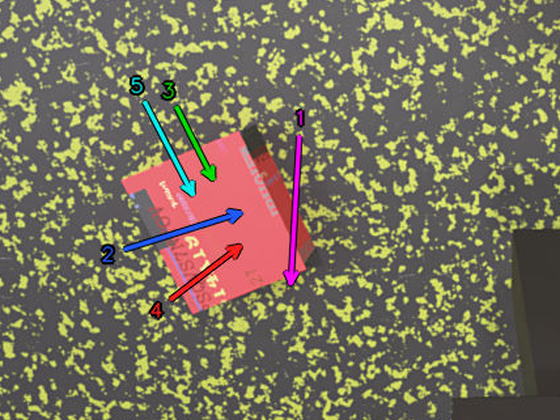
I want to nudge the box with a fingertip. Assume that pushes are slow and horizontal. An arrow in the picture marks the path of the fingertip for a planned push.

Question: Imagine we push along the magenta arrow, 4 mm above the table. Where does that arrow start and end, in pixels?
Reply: From (299, 136) to (290, 283)

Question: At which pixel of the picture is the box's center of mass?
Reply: (224, 218)

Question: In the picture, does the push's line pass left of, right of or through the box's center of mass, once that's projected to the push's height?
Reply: Right of it

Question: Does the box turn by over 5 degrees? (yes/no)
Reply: yes
